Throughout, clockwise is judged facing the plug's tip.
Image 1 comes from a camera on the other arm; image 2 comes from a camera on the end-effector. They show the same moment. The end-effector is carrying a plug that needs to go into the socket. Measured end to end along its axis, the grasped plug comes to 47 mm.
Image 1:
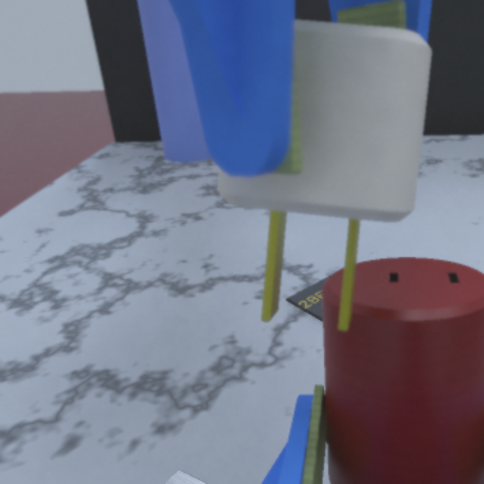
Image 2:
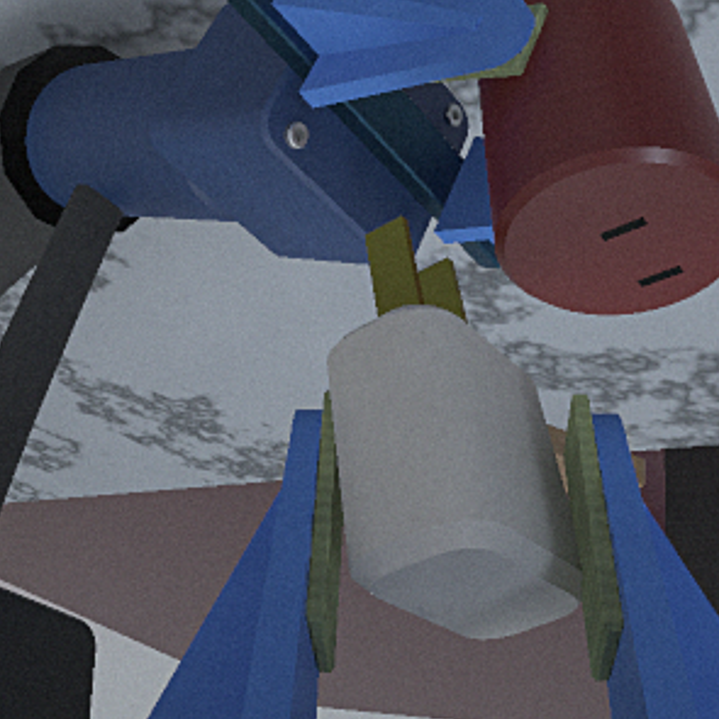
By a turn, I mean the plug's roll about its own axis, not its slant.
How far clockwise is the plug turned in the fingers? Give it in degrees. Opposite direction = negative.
+30.8
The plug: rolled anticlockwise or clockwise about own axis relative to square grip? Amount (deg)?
30.8° clockwise
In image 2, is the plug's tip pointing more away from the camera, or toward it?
away
